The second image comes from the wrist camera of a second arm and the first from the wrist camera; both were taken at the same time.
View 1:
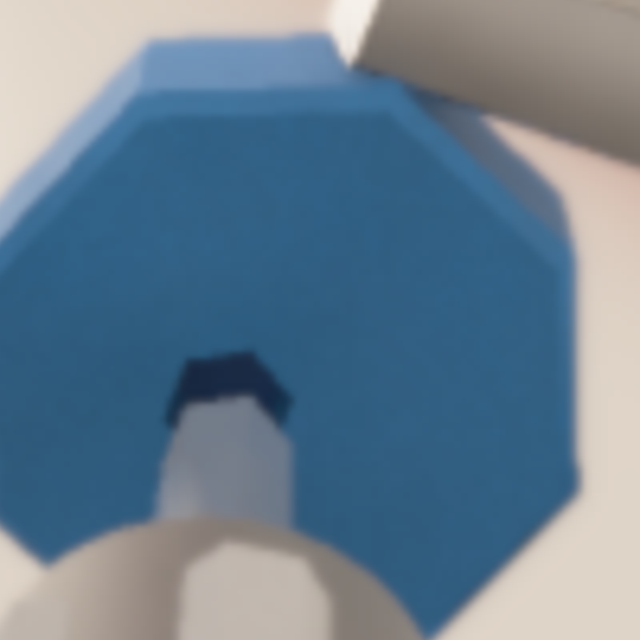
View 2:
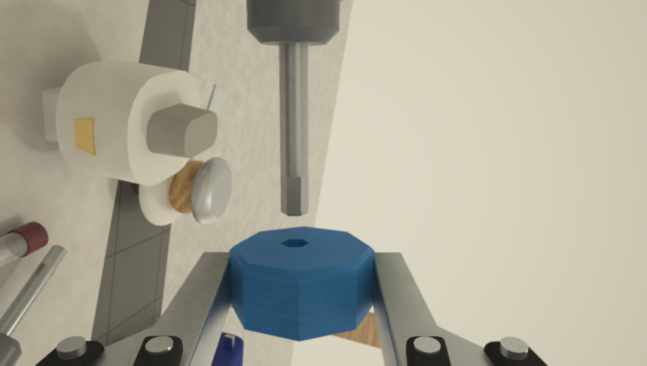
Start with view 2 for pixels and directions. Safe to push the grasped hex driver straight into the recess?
Yes. It's lined up and straight, so slide it straight in.
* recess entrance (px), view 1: (228, 409)
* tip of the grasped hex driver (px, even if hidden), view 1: (227, 452)
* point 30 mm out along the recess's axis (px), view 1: (215, 583)
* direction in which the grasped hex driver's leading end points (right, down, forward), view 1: [-0.01, -0.32, 0.95]
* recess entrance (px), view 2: (294, 243)
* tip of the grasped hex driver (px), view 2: (294, 213)
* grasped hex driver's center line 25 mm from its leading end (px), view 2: (294, 113)
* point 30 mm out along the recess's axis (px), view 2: (294, 125)
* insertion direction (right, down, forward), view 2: [-0.01, 0.98, 0.20]
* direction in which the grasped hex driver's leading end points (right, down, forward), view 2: [-0.01, 0.98, 0.20]
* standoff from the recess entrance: 8 mm
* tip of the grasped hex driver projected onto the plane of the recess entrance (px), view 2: (294, 243)
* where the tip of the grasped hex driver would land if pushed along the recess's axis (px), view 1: (230, 410)
